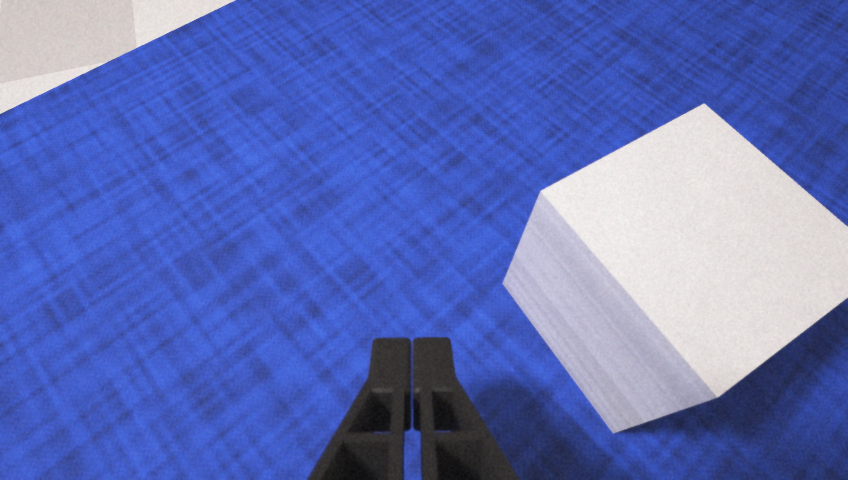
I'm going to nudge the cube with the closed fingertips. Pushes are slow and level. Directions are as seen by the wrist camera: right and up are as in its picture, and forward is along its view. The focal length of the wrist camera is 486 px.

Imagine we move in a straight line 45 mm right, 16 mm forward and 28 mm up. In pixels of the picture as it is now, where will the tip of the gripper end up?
(605, 219)

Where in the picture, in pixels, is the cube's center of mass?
(656, 275)

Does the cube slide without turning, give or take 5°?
No.

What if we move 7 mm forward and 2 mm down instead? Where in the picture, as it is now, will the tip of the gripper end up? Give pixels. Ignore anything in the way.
(411, 356)

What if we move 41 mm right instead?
(614, 356)
